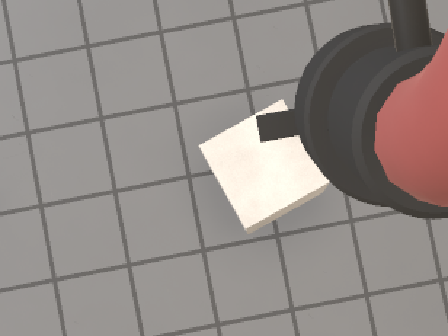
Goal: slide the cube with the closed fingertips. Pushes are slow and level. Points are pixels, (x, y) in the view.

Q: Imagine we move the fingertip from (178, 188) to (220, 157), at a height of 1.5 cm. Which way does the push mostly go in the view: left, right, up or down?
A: right

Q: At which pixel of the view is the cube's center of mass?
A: (264, 170)

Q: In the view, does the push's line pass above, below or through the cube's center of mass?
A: Above it

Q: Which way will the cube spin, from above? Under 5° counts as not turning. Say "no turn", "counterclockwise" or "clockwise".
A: clockwise
